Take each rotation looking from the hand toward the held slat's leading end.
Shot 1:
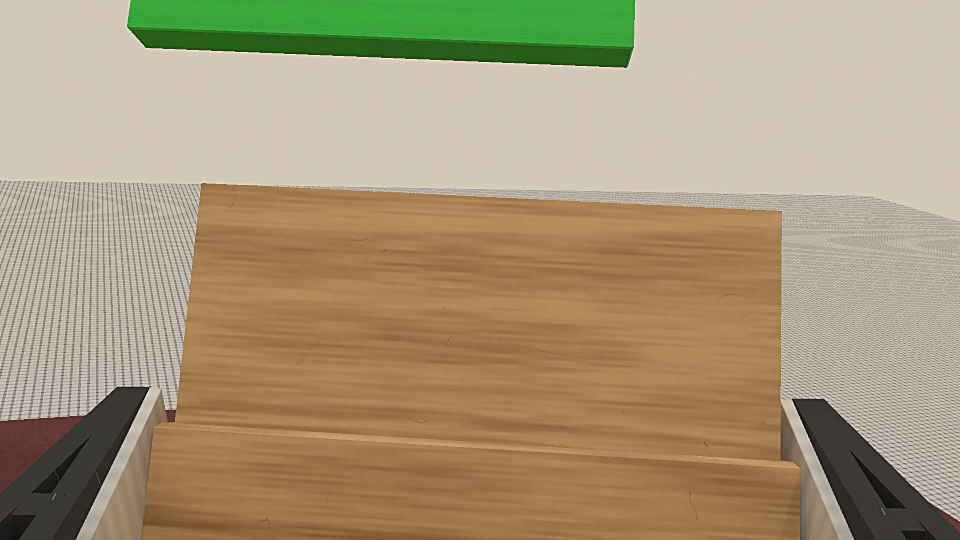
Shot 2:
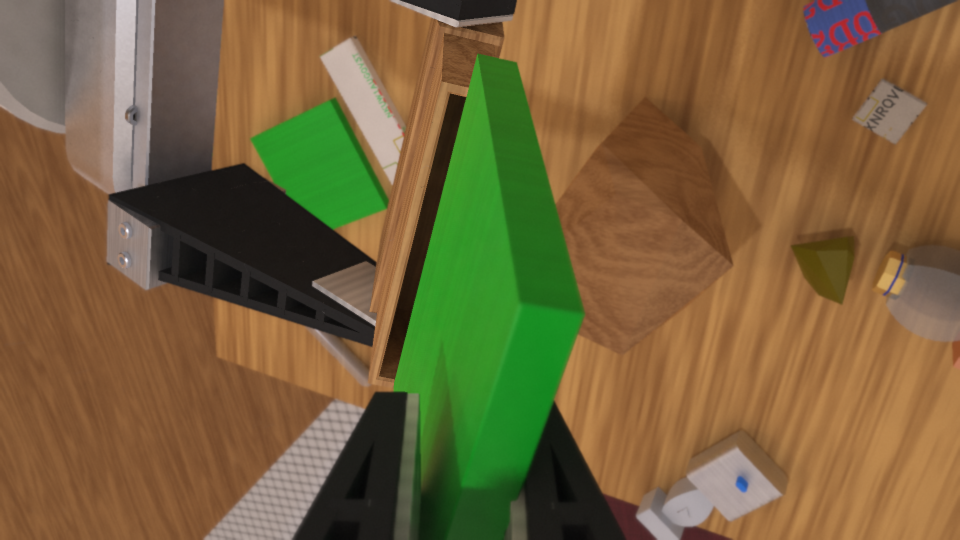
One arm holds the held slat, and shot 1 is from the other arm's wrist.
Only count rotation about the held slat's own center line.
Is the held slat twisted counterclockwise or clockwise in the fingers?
clockwise
